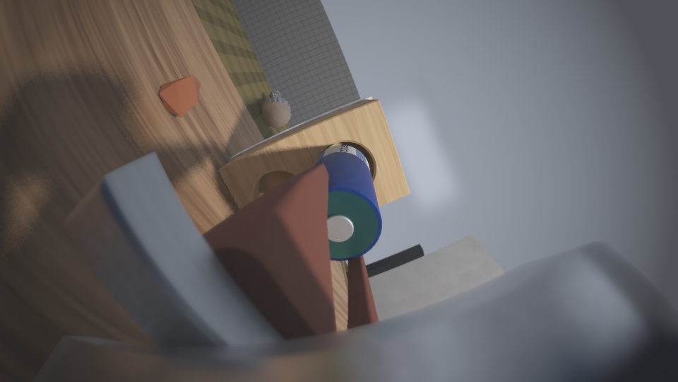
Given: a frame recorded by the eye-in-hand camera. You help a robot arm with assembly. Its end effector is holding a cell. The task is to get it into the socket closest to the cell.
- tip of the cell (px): [341, 171]
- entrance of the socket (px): [346, 170]
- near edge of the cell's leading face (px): [333, 145]
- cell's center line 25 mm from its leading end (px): [340, 188]
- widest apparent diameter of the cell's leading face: 55 px
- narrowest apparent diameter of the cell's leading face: 52 px
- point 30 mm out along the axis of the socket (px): [352, 187]
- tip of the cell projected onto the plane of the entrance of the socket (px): [341, 170]
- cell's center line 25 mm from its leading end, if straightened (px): [345, 186]
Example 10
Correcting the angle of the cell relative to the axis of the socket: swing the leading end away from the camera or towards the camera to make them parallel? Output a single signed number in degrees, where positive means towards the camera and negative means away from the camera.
-1
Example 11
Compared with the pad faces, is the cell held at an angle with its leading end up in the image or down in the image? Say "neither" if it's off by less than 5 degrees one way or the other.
neither
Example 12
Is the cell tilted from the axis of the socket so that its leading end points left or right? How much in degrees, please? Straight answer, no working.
right, 7 degrees
